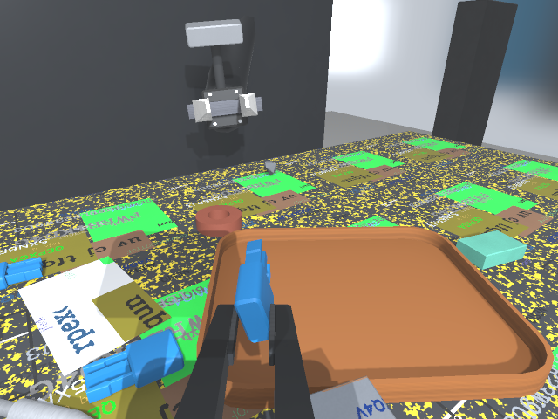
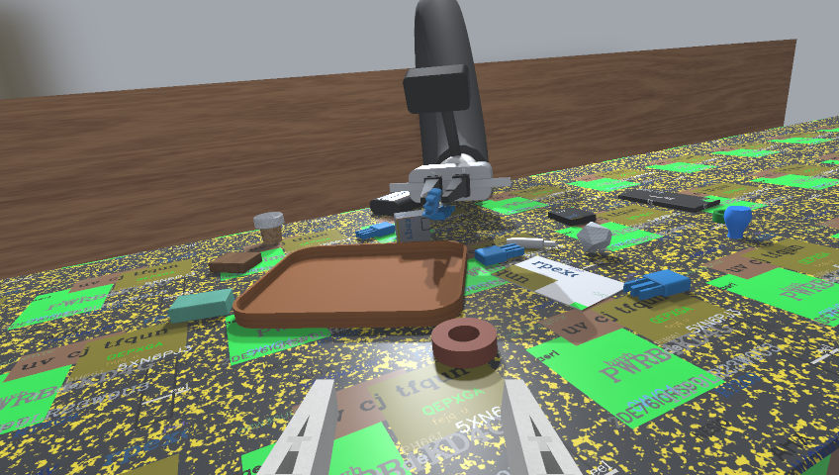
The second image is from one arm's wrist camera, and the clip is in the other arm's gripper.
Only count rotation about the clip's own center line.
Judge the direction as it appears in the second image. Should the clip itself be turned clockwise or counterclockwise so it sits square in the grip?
Counterclockwise
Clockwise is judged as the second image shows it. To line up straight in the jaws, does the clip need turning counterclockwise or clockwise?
Counterclockwise
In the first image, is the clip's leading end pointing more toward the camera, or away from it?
Away
